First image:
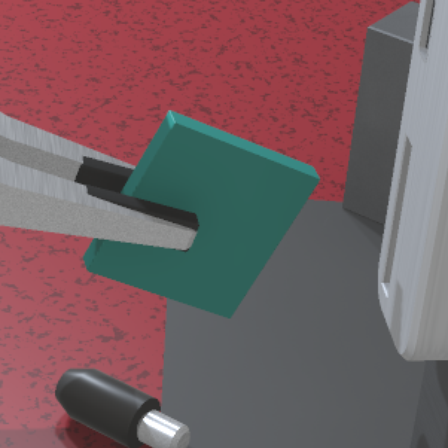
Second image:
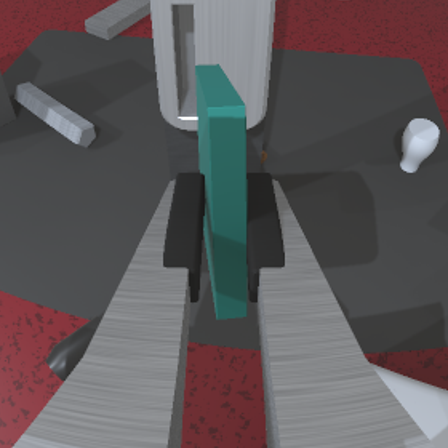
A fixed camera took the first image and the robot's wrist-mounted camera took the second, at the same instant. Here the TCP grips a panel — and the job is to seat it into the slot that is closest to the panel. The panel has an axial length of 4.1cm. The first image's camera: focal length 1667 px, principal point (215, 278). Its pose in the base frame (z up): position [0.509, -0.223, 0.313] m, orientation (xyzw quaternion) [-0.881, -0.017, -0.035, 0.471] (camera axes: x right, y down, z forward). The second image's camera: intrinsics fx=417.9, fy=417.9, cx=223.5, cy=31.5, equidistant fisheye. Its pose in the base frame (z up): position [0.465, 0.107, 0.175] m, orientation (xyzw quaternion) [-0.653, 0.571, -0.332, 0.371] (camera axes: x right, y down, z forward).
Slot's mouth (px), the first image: (396, 217)
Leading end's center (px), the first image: (271, 244)
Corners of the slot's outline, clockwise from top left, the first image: (405, 134), (411, 146), (387, 296), (381, 282)
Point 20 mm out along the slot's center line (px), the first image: (317, 217)
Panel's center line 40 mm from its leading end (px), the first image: (130, 192)
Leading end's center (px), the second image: (209, 146)
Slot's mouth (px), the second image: (185, 66)
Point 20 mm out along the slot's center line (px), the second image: (180, 107)
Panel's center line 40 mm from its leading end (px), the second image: (229, 226)
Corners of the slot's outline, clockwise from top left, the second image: (171, 5), (193, 5), (197, 118), (179, 117)
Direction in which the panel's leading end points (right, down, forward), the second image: [-0.11, -0.08, 0.99]
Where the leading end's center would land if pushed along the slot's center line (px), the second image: (212, 72)
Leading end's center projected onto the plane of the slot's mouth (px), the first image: (402, 243)

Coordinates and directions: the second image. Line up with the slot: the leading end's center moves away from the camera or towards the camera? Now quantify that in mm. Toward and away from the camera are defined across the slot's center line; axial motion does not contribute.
Towards, 1 mm

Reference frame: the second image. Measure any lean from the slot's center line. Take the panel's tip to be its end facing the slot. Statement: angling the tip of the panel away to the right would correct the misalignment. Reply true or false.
true

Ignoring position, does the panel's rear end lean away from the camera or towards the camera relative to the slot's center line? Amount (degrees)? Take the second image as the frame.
Towards, 26°

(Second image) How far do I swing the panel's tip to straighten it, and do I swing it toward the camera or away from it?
26°, toward the camera

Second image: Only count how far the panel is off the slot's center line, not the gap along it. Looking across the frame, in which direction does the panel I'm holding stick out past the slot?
To the right.
